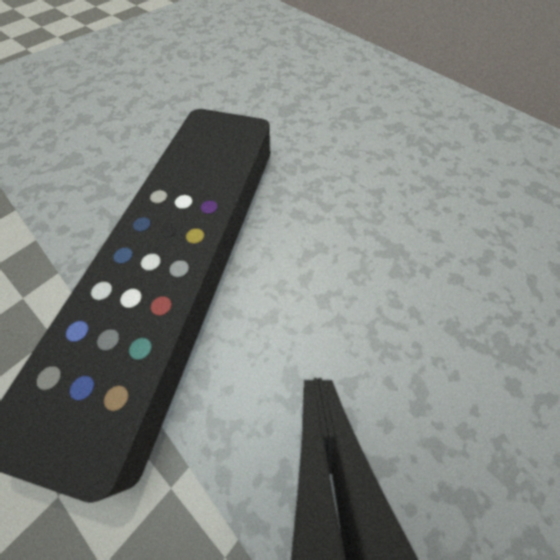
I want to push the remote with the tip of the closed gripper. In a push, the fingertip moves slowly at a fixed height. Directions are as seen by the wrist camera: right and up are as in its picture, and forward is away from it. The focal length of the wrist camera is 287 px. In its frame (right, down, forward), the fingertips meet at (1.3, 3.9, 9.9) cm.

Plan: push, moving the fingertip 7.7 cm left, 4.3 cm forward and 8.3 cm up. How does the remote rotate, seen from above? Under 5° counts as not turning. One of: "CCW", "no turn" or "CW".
CCW
